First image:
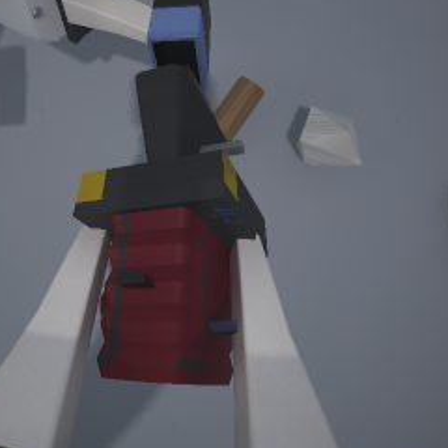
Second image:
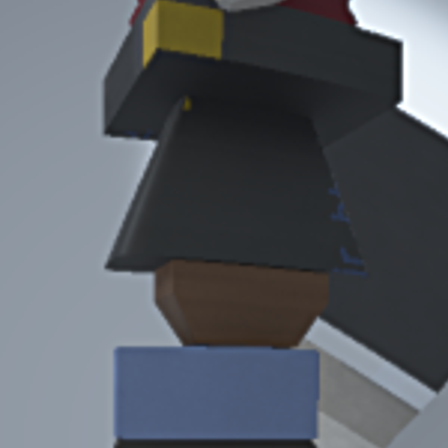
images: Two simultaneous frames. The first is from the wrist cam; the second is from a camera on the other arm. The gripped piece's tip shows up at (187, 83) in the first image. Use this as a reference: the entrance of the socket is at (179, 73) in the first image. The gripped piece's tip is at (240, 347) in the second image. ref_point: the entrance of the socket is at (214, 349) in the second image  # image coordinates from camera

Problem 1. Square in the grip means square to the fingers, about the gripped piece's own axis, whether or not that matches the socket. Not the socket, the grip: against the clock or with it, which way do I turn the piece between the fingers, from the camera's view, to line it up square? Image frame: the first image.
with
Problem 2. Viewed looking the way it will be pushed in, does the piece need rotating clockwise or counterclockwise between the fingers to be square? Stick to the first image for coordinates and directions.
clockwise
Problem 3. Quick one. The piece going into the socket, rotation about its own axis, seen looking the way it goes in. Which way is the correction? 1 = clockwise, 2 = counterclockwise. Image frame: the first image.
1
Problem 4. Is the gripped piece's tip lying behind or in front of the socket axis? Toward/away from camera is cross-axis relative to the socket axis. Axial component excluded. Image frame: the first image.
Behind
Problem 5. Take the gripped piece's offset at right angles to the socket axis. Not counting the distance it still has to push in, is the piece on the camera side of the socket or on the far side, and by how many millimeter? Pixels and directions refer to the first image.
On the far side, 3.6 mm.
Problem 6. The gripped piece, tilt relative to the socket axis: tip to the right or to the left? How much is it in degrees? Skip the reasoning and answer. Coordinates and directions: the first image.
Left, 1.4 degrees
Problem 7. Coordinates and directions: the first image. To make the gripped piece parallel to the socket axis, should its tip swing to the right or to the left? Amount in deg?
Right, 1.4 degrees
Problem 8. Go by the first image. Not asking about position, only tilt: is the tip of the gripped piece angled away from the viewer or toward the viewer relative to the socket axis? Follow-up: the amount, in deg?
Away, 0.3 degrees
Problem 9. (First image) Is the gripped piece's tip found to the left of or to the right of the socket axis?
Right
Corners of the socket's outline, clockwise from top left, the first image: (151, 41), (194, 39), (202, 100), (166, 101)
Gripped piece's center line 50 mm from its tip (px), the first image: (179, 251)
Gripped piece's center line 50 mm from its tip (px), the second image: (243, 42)
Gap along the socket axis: 0.5 mm
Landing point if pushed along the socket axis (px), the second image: (240, 350)
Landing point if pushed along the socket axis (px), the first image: (187, 82)
